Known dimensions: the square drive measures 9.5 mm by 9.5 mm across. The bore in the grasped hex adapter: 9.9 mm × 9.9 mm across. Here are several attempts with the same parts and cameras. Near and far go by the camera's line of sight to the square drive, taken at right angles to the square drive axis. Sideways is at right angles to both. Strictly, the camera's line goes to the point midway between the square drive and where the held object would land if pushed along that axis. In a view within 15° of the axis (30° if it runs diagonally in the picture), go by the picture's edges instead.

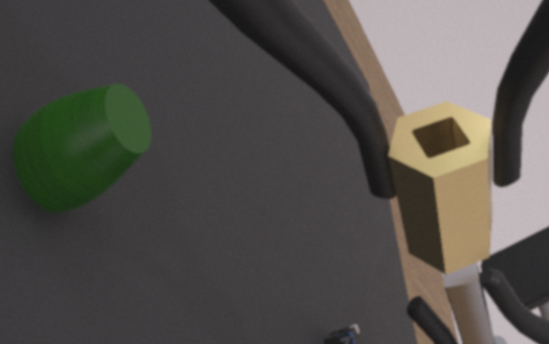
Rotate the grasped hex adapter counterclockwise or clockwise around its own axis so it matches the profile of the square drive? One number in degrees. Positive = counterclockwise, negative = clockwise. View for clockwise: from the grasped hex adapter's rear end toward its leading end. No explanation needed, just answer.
-19

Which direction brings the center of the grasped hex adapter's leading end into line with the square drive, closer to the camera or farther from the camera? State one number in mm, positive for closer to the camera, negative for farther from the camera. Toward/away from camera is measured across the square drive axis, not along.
0.2
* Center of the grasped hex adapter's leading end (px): (451, 237)

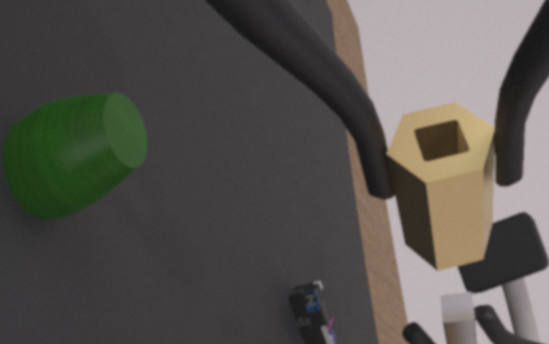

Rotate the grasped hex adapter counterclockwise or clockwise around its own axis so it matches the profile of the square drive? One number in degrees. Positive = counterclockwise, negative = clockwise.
-11

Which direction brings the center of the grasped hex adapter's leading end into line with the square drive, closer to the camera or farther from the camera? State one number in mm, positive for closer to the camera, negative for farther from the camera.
4.8
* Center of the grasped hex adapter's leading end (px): (449, 233)

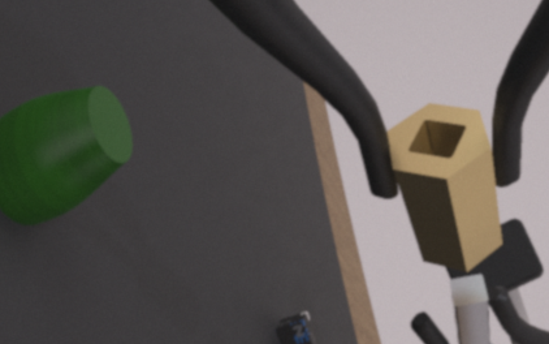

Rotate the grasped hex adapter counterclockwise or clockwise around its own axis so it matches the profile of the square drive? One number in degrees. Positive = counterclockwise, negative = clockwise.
30

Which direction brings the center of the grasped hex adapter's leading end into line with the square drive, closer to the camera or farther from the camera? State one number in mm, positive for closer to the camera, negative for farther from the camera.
3.4
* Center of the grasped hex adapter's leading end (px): (458, 234)

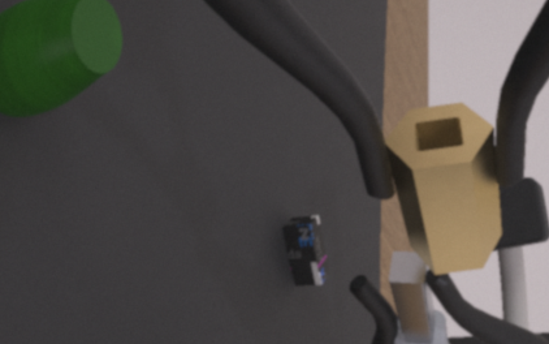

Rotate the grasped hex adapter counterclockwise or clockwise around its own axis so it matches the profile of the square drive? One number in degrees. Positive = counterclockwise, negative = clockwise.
-10

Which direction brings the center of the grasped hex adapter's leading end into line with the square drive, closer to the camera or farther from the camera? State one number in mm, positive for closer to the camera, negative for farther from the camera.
0.9
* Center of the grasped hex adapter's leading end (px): (455, 240)

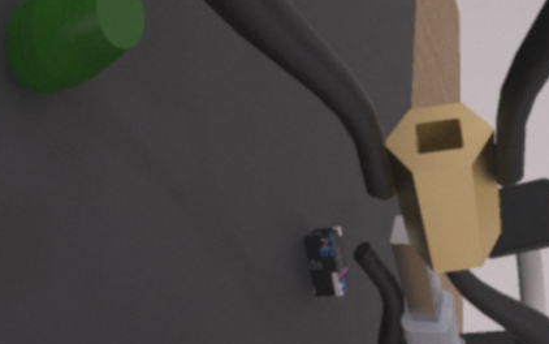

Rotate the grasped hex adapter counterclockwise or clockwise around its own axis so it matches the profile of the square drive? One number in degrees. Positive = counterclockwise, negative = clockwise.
-11

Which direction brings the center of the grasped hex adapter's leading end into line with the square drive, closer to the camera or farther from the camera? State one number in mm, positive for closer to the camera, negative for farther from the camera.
-7.6
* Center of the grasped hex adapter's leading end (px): (455, 238)

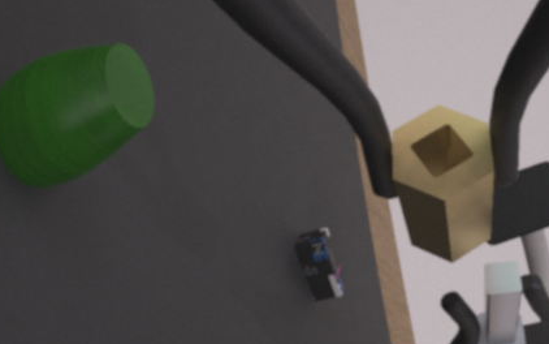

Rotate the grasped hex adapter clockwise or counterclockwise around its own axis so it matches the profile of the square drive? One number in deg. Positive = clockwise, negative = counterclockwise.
28

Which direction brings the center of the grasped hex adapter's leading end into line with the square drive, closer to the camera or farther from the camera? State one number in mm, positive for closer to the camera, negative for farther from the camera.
9.4
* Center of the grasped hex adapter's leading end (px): (449, 221)

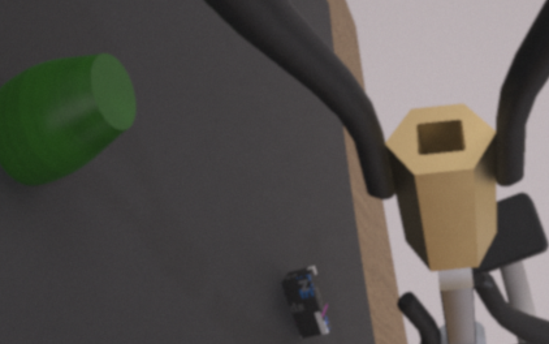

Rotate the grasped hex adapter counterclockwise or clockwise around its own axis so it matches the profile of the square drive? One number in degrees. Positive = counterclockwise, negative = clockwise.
0

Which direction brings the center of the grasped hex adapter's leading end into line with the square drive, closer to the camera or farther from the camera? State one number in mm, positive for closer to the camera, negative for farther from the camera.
0.0
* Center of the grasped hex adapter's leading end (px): (451, 237)

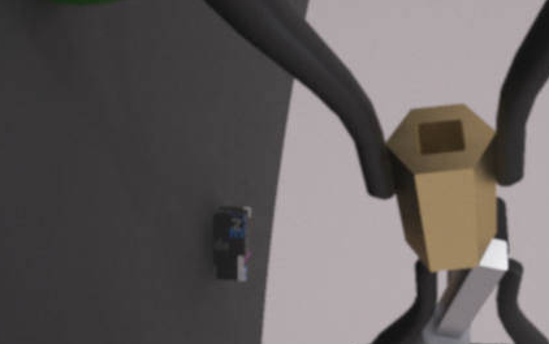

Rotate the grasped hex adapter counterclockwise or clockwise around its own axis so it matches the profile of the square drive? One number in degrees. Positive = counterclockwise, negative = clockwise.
-6

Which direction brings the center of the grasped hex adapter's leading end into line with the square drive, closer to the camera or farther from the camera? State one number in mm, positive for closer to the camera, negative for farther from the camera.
-5.3
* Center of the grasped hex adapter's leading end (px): (451, 237)
